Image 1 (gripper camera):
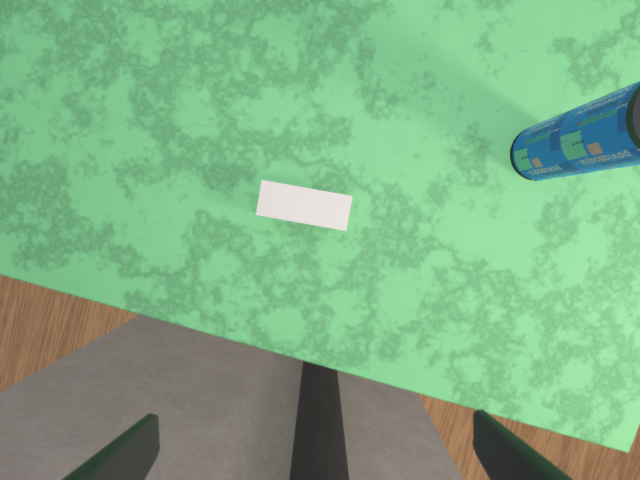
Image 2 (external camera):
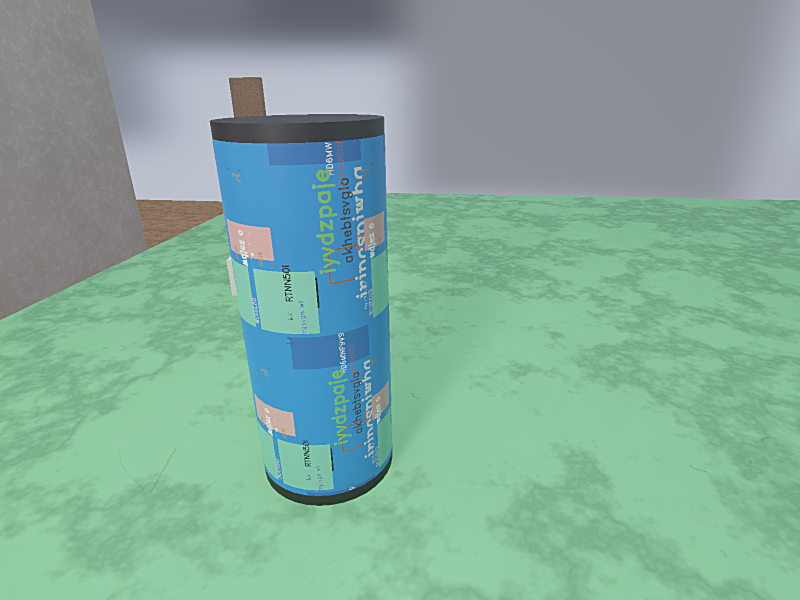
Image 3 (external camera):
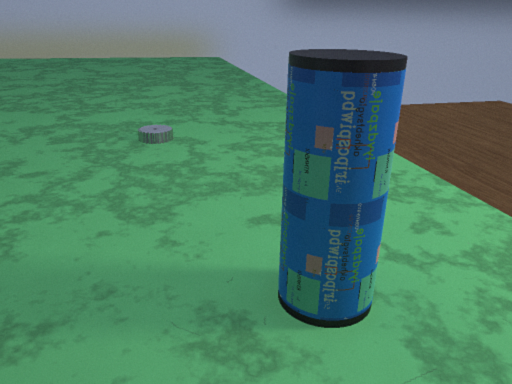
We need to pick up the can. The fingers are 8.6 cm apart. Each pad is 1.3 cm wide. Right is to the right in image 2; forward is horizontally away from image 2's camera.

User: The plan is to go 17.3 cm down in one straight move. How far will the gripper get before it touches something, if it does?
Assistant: All the way
